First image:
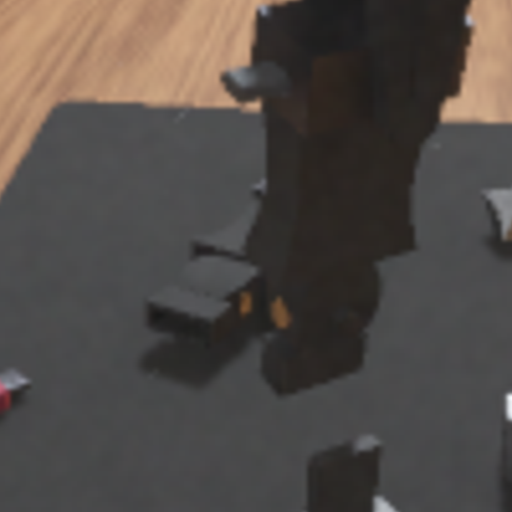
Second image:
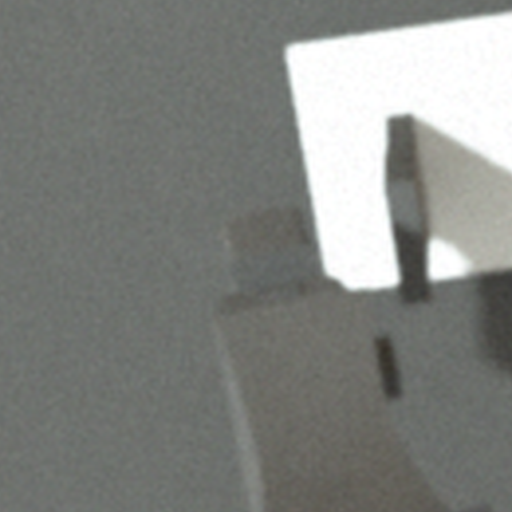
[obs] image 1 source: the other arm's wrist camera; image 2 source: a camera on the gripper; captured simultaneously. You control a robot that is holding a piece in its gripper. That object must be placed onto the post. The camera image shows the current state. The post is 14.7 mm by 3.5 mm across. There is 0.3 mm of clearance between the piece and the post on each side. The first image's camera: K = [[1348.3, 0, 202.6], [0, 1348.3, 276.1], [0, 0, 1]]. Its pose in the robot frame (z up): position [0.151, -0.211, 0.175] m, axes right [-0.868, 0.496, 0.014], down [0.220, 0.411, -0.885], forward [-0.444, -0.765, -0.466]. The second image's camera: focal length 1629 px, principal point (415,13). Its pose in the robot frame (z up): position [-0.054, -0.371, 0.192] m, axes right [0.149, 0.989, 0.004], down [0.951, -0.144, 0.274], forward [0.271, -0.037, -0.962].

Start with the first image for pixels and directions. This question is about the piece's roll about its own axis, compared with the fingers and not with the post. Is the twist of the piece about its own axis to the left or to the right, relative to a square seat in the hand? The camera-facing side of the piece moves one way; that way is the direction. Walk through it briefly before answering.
Across its leading end, its midline runs from (268,386) to (351,358)
Square in the fingers, that would run from (265,382) to (354,362)
So it's rolled about 8° to the right
Answer: right
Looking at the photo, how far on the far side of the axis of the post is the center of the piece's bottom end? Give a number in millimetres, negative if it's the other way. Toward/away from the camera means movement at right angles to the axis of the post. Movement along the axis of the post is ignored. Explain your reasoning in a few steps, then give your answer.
The first image: leading end at (310,372), post at (345,450)
The second image: leading end at (273,292), post at (407,243)
Let g be the gap along the axis, d the offset away from the first image's camera, and s the offset to the right in the first image
s ≈ -7.8 mm
In the first image it looks 14.5 mm out along the axis: 0.82 g + 0.57 d + 0.01 s = 14.5
In the second image it looks -14.1 mm across the axis (right is positive): -0.89 d + 0.47 s = -14.1
Solving: g = 9.6 mm, d = 11.7 mm
Answer: 11.7
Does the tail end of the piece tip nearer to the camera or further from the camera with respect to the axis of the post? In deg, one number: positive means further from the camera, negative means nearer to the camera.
-11
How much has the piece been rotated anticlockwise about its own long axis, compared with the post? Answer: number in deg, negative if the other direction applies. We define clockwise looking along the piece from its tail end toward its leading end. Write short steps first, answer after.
Across its leading end, its midline runs from (268,386) to (351,358)
Matched to the post, that would run from (269,387) to (350,358)
So it's rolled about 1° clockwise
Answer: -1
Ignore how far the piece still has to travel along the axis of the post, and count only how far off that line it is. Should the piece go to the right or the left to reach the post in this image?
The right
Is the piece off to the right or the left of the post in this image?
The left
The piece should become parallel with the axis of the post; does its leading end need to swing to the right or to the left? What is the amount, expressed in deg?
4° right
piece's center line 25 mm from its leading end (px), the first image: (325,274)
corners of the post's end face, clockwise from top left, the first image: (308,456), (371,435), (381,444), (318,465)
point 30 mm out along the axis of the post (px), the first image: (355,313)
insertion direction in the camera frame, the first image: [-0.01, 0.88, 0.47]
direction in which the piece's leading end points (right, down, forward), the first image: [-0.06, 0.77, 0.63]
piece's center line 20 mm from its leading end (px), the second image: (299,389)
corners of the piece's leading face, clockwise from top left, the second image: (219,218), (297,202), (323,364), (249,380)
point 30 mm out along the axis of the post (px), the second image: (406,376)
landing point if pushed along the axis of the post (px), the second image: (279,255)
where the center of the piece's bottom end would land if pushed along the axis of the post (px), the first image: (308,413)
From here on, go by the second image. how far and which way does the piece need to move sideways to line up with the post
13.9 mm right
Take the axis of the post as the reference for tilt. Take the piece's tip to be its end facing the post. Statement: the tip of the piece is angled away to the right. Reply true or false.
false
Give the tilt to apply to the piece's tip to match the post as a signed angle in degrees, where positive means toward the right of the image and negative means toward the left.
+12°
